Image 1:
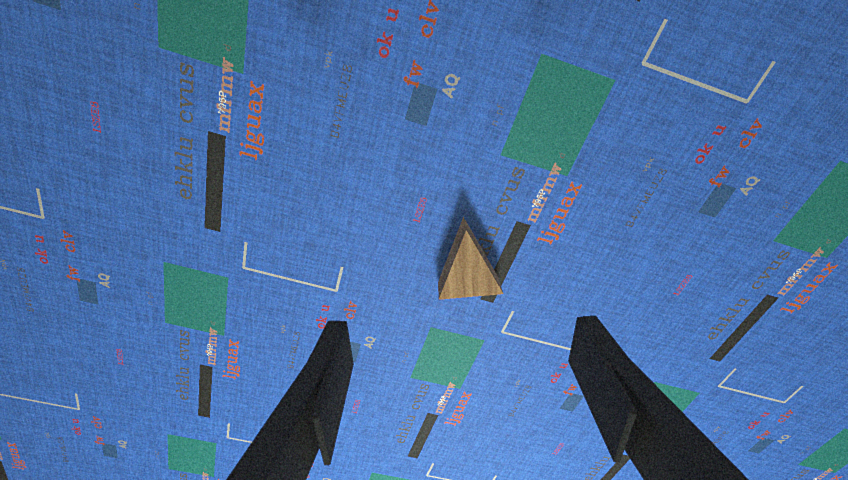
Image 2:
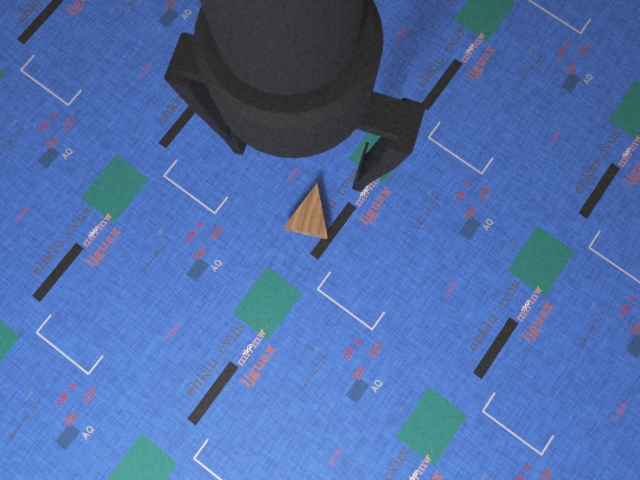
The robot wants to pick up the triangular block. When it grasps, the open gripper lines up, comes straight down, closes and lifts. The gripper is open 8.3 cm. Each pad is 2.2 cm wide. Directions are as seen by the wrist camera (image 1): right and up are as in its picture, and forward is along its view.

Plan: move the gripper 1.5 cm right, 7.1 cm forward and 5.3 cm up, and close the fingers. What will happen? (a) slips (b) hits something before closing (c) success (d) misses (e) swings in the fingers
c

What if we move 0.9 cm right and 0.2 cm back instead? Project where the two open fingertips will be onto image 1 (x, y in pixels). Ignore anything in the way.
[374, 344] and [598, 340]

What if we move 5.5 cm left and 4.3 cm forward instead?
[257, 318] and [425, 315]

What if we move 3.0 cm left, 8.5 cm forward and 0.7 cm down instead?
[329, 315] and [466, 313]

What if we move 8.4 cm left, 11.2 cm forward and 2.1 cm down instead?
[259, 328] and [380, 325]
